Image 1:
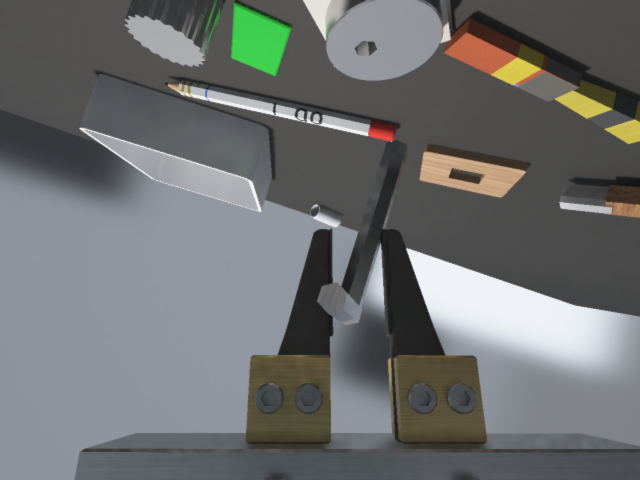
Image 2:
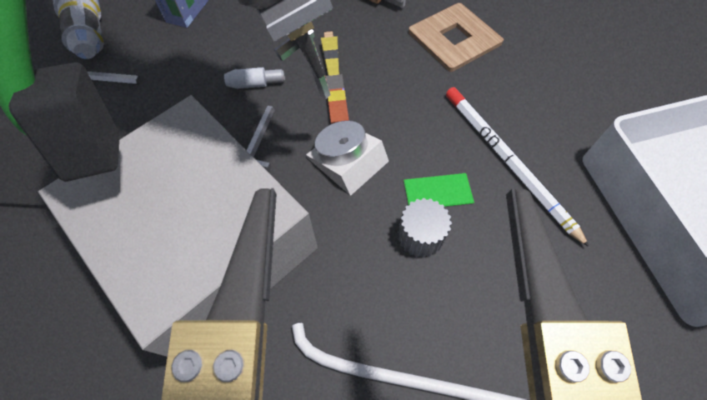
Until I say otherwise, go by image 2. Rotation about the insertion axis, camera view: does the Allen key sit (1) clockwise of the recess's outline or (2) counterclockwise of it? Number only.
1
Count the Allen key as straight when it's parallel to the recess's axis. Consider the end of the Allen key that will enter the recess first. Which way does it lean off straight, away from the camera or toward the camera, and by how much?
Away from the camera, 21°
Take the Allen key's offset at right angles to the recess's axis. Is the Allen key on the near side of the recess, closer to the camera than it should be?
No
